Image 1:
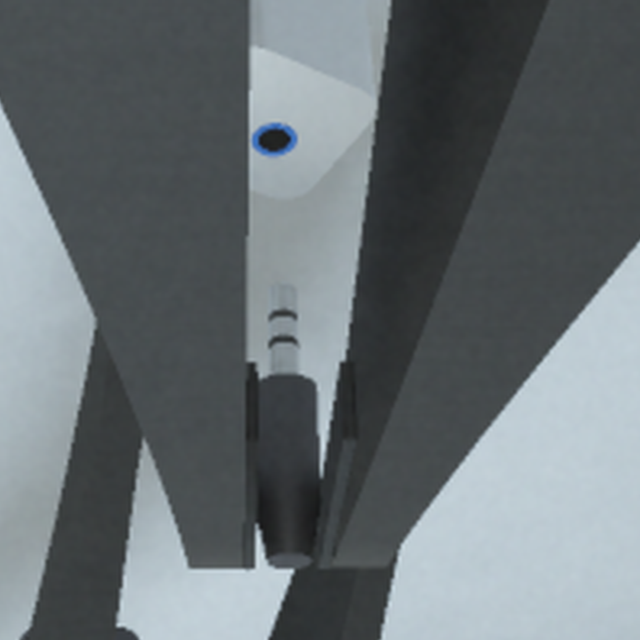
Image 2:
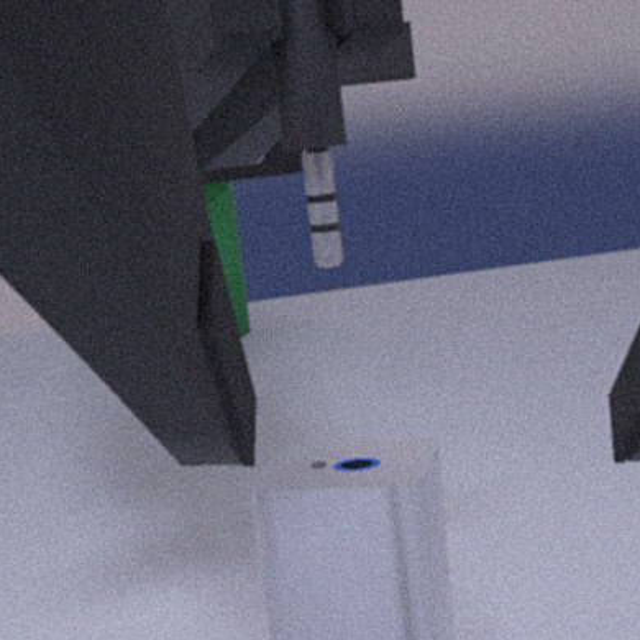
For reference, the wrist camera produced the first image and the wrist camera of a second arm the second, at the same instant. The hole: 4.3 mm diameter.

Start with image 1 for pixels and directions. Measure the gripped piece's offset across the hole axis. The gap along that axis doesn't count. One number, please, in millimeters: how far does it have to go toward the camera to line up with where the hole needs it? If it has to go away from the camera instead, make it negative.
-2.8 mm

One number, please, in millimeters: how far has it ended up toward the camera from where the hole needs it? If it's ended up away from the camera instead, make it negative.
+2.8 mm
